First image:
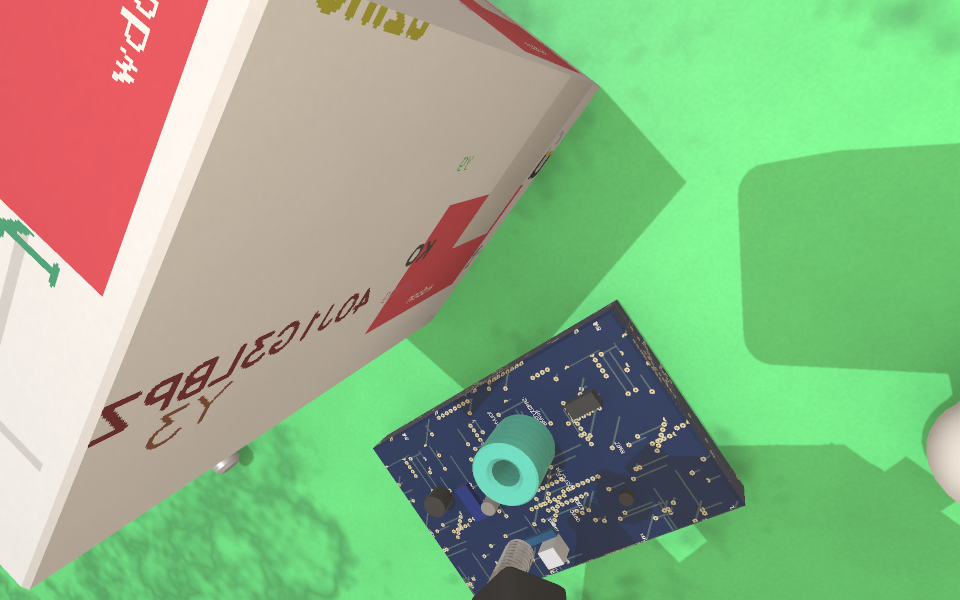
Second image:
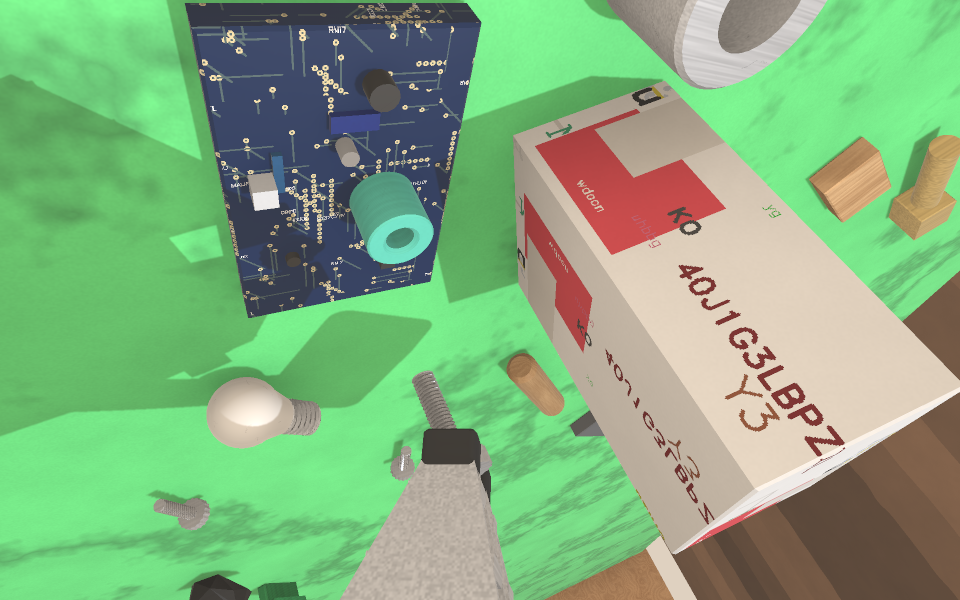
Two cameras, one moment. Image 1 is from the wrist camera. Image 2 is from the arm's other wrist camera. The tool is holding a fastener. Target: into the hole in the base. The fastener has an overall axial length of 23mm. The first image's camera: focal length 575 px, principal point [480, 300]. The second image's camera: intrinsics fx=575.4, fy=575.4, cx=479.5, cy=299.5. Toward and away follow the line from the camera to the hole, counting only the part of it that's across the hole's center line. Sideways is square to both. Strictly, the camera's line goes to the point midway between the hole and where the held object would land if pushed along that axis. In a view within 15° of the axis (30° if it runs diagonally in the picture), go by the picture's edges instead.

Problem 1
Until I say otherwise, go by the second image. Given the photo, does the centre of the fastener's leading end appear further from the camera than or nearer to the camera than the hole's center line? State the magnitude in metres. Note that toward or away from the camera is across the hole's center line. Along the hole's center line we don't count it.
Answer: further, 0.0110 m
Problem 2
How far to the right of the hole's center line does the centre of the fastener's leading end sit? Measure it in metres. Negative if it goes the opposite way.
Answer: -0.0074
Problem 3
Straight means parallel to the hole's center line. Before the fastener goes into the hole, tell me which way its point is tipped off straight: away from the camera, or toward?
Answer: Toward
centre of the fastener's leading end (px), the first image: [520, 551]
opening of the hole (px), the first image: [504, 475]
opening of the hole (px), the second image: [401, 241]
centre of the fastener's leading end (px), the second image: [422, 376]
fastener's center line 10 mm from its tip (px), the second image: [439, 418]
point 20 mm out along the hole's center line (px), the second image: [433, 311]
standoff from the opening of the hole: 0.0270 m
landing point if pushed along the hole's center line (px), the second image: [383, 281]
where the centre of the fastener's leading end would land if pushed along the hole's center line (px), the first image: [560, 466]
